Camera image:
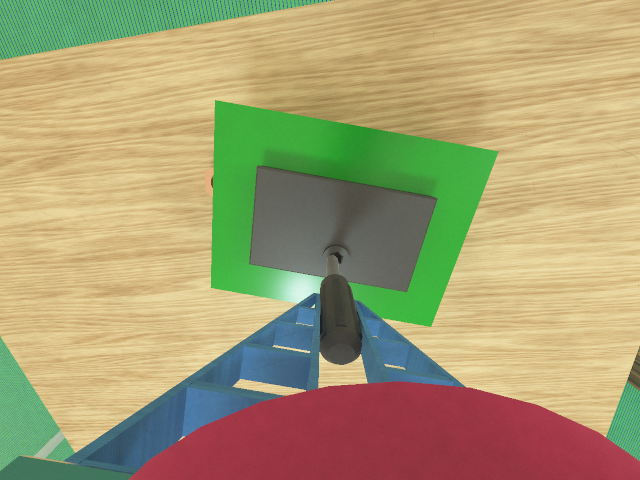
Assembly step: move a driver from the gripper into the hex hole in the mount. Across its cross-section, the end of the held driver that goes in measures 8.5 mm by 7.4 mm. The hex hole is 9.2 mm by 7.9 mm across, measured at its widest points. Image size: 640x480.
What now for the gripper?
Swing the driver's rear end 3° left, pivoting on its tip. Shift the driver 2.7 mm right. Then guide it straight in.
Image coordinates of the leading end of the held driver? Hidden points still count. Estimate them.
(331, 259)
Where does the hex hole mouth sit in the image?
(335, 258)
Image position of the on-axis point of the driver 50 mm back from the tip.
(335, 299)
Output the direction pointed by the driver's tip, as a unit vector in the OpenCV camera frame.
[0.00, -0.33, 0.95]
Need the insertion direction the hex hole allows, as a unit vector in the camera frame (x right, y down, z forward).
[0.05, -0.32, 0.95]
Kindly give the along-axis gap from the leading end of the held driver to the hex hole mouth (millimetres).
2.5 mm
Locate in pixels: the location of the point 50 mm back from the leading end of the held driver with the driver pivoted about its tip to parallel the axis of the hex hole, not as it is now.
(331, 298)
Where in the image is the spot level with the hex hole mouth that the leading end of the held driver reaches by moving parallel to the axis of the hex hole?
(331, 258)
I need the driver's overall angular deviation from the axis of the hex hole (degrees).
3°
